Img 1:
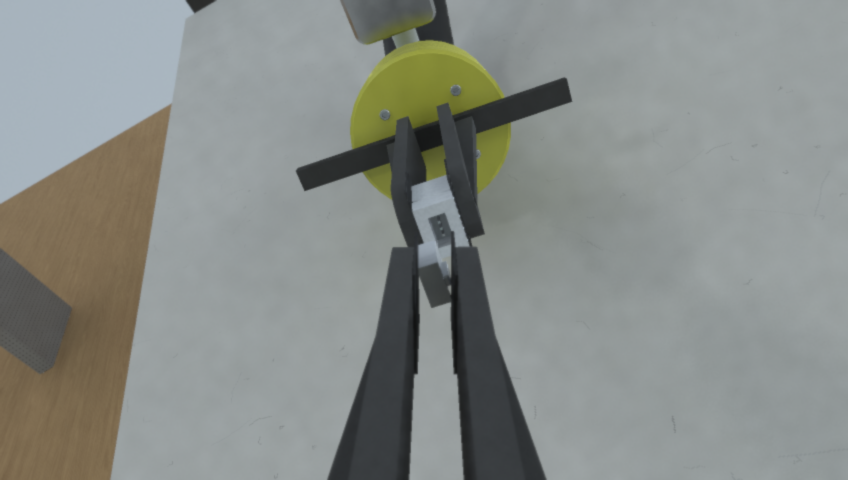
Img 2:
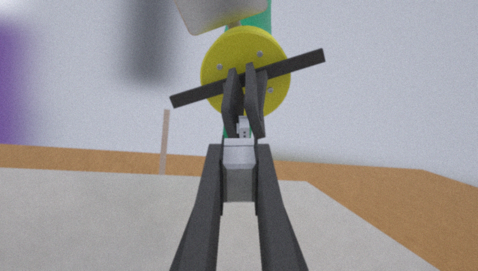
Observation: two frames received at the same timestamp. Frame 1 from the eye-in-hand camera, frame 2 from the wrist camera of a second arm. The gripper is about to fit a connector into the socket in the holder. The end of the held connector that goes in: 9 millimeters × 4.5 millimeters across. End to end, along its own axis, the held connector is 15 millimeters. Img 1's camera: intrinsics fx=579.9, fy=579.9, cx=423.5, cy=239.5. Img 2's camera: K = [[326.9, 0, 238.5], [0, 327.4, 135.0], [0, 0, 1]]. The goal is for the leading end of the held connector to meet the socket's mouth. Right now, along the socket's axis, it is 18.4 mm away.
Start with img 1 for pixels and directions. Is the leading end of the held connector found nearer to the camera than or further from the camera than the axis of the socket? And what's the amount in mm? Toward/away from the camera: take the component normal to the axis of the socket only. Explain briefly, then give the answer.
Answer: Img 1: tip at [431, 258], socket at [441, 230]
Img 2: tip at [244, 136], socket at [238, 155]
Let g be the gap along the axis, d the offset away from img 1's camera, and s the offset to the right in img 1
s ≈ -3.5 mm
In img 1 it looks 6.3 mm out along the axis: 0.37 g + 0.93 d + 0.03 s = 6.3
In img 2 it looks 9.1 mm out along the axis: 0.44 g - 0.88 d - 0.15 s = 9.1
Solving: g = 18.5 mm, d = -0.5 mm
Final answer: 0.5 mm nearer
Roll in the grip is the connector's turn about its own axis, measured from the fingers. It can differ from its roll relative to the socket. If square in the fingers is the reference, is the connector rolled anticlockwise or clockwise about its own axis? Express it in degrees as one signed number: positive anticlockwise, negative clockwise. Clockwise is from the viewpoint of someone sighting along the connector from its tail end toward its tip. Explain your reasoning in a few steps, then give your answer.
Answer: Across its tip, its midline runs from [423, 260] to [440, 255]
Square in the fingers, that would run from [422, 258] to [440, 257]
So it's rolled about 18° anticlockwise
Final answer: 18
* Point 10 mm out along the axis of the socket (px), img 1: [443, 244]
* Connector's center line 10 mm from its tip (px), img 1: [433, 276]
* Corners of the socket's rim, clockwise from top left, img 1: [427, 218], [445, 212], [455, 242], [438, 248]
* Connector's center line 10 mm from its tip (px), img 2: [243, 128]
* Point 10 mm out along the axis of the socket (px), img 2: [238, 146]
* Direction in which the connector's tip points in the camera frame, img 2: [0.02, 0.38, -0.92]
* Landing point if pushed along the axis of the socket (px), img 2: [246, 153]
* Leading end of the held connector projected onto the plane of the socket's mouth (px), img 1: [428, 230]
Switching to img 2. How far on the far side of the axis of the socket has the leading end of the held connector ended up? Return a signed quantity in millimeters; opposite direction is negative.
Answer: -1.0
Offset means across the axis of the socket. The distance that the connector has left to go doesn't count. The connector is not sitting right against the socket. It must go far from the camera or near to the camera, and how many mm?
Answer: Far from the camera, by 1.0 mm.
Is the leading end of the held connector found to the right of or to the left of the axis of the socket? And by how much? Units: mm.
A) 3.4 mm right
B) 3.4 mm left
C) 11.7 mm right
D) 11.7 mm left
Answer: A
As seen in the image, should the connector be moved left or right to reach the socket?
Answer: Left
